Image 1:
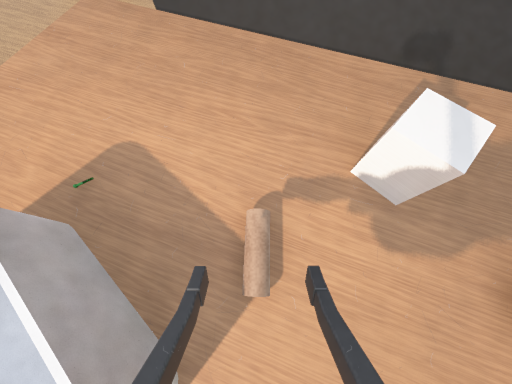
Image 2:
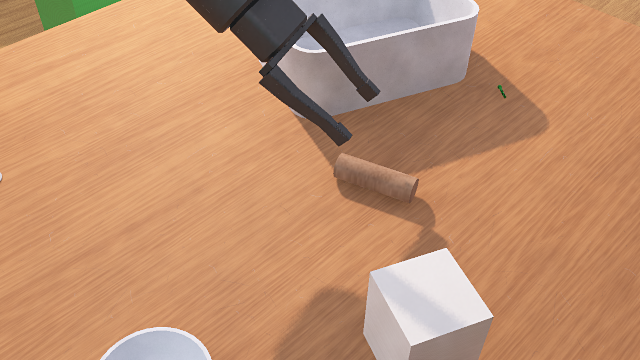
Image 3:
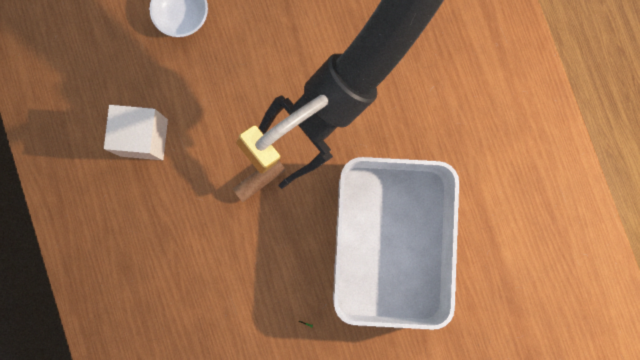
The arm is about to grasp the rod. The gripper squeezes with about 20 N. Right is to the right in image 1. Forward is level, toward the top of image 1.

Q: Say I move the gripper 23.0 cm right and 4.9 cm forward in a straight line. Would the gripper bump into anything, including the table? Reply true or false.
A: false
